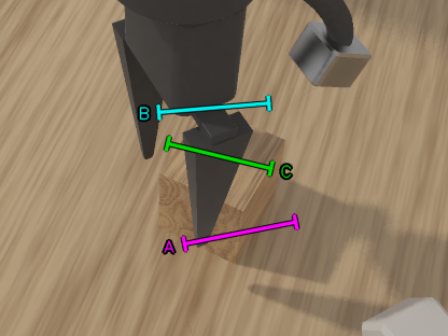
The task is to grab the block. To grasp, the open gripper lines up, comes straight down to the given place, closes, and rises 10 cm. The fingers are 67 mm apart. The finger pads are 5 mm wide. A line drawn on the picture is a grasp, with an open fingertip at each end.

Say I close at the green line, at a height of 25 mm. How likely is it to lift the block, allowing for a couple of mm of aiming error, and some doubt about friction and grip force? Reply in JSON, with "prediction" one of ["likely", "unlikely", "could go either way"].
{"prediction": "unlikely"}
